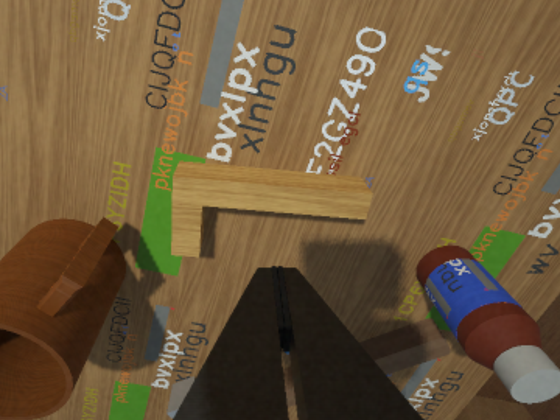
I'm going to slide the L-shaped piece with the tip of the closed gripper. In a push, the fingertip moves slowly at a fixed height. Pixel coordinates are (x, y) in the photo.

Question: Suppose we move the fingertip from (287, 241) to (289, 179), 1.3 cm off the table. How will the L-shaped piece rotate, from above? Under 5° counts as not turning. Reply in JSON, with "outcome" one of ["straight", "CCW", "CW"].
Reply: {"outcome": "CCW"}

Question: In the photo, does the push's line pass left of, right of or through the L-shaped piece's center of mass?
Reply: Right of it

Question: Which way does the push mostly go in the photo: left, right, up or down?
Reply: up
